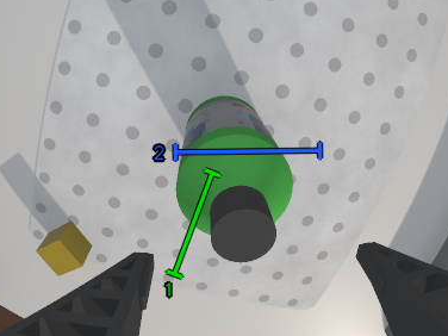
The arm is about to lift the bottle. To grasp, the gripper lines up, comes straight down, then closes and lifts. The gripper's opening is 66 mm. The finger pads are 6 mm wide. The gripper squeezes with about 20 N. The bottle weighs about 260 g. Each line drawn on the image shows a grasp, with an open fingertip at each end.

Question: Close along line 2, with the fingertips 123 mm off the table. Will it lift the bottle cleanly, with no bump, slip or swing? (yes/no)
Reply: no
